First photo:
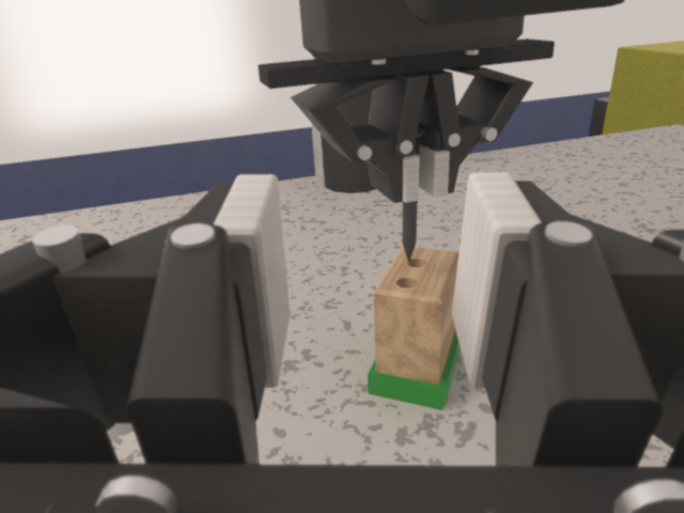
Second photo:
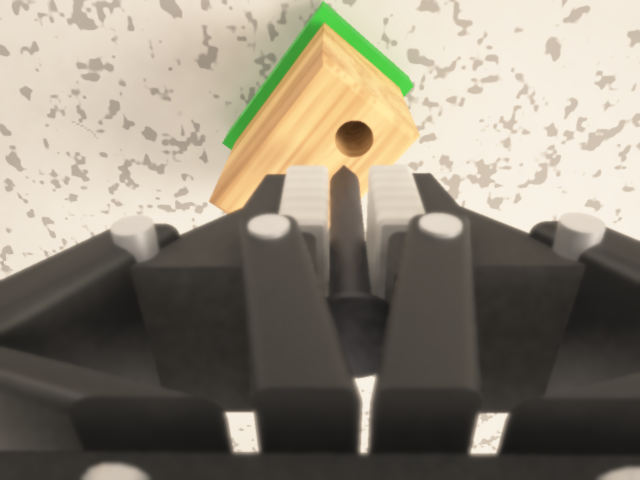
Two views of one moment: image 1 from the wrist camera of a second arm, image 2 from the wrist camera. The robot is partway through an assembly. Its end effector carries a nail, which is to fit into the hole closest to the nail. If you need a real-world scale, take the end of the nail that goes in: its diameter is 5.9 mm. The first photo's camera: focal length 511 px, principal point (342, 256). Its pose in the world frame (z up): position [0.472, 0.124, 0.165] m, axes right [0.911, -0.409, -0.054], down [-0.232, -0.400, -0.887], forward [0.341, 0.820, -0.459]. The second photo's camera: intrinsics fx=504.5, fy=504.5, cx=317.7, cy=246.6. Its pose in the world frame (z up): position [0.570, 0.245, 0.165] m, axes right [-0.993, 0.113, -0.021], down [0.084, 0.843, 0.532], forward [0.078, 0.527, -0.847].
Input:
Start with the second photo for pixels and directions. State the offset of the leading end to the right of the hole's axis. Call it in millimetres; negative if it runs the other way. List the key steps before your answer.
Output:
Leading end at (343, 167), hole at (354, 139)
Gap along the axis ≈ 8.3 mm
Pushed straight in, it lands at (342, 152)
Its miss has a component of 12.3 px to the left
Scale that way ≈ 4.4 px/mm
Offset = 12.3 / 4.4 = 2.8 mm
Answer: -2.8
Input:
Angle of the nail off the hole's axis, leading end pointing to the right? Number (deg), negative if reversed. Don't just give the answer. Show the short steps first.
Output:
Leading end at (343, 167)
50 mm back along its center line: (350, 311)
If it were straight, that would be at (352, 317)
The difference has a component of 0.7 px to the left
At about 7.61 px/mm, that's 0.7 / 7.61 = 0.1 mm
Its tail end leans asin(0.1 / 50) = 0° that way
Answer: 0
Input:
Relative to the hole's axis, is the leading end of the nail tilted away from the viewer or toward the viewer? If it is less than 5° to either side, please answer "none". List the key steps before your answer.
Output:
Leading end at (343, 167)
50 mm back along its center line: (350, 311)
If it were straight, that would be at (352, 317)
The difference has a component of 6.4 px toward the viewer
At about 5.9 px/mm, that's 6.4 / 5.9 = 1.1 mm
Its tail end leans asin(1.1 / 50) = 1° that way, so its leading end points away from the viewer
Answer: none
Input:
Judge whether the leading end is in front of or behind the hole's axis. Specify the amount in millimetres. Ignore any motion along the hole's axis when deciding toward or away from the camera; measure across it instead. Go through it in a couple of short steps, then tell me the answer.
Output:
The second photo: leading end at (343, 167), hole at (354, 139)
The first photo: leading end at (408, 261), hole at (406, 282)
Let g be the gap along the axis, d the offset away from the second photo's camera, and s the offset to the right in the second photo
s ≈ -2.8 mm
In the second photo it looks 5.5 mm out along the axis: 0.35 g + 0.94 d + 0.03 s = 5.5
In the first photo it looks 9.2 mm out along the axis: 0.86 g + 0.44 d - 0.26 s = 9.2
Solving: g = 8.4 mm, d = 2.8 mm
Answer: behind, 2.8 mm
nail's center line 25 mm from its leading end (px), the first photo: (410, 206)
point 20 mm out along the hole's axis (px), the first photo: (406, 240)
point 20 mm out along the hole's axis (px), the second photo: (358, 175)
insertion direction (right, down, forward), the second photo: [0.02, -0.53, 0.85]
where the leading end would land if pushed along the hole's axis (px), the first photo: (408, 278)
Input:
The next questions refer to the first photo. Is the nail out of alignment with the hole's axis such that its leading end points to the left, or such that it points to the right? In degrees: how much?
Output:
left, 1°
